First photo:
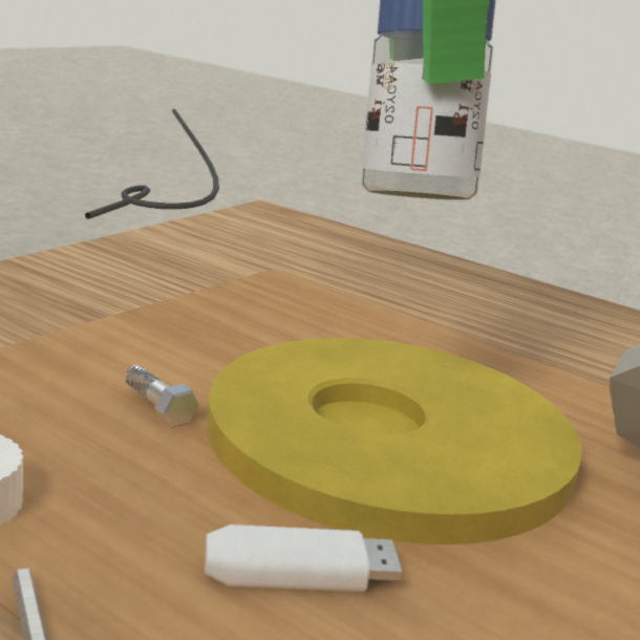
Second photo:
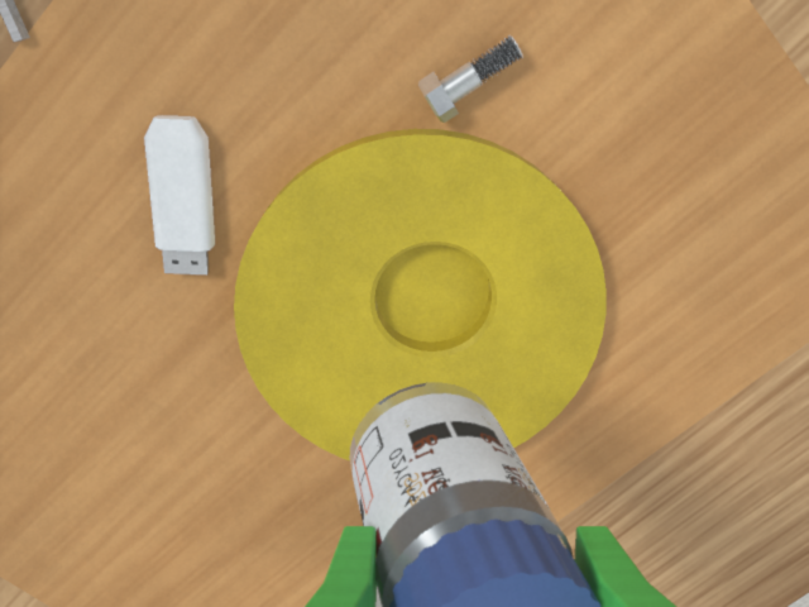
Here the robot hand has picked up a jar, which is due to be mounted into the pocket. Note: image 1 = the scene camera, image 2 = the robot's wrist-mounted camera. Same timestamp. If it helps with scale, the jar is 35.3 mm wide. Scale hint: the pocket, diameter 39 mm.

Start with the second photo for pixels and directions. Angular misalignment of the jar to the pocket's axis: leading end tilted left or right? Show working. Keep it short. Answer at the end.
Leading end at [423, 444]
30 mm back along its center line: [458, 532]
If it were straight, that would be at [429, 536]
The difference has a component of 28.5 px right
At about 5.13 px/mm, that's 28.5 / 5.13 = 5.6 mm
Its back end leans asin(5.6 / 30) = 11° that way, so its leading end points left
Final answer: left

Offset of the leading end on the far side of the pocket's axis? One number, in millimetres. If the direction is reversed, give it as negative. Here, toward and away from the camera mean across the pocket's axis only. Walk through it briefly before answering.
The second photo: leading end at [423, 444], pocket at [433, 301]
The first photo: leading end at [418, 195], pocket at [369, 404]
Let g be the gap along the axis, d the offset away from the second photo's camera, and s the offset to the right in the second photo
s ≈ -6.8 mm
In the second photo it looks 32.7 mm out along the axis: 0.41 g + 0.91 d + 0.03 s = 32.7
In the first photo it looks 65.2 mm out along the axis: 0.9 g + 0.16 d + 0.4 s = 65.2
Solving: g = 75.0 mm, d = 2.3 mm
Final answer: 2.3

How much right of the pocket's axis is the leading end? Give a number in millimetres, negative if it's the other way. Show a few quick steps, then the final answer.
Leading end at [423, 444], pocket at [433, 301]
Gap along the axis ≈ 74.9 mm
Pushed straight in, it lands at [413, 310]
Its miss has a component of 20.4 px left
Scale that way ≈ 3.02 px/mm
Offset = 20.4 / 3.02 = 6.8 mm
Final answer: -6.8
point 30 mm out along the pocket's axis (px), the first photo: [382, 322]
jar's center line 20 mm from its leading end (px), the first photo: [424, 128]
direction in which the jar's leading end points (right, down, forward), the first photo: [-0.07, 0.98, 0.20]
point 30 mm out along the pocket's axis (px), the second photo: [439, 343]
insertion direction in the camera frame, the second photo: [-0.02, -0.41, 0.91]
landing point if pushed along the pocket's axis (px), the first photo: [382, 413]
